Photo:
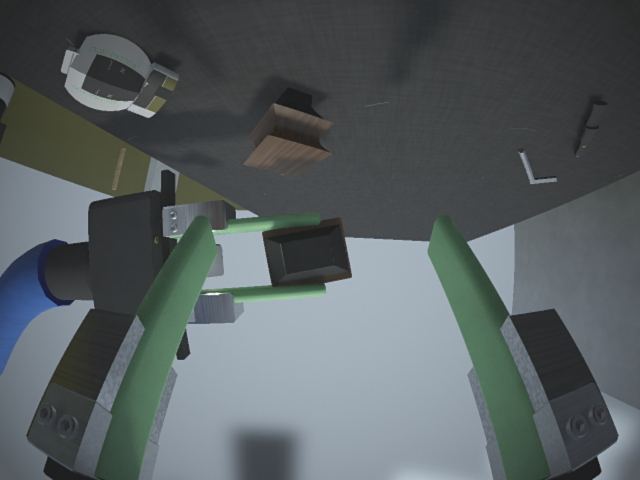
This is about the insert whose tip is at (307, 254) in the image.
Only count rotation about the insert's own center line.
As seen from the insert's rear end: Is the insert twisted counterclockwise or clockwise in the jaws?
Clockwise
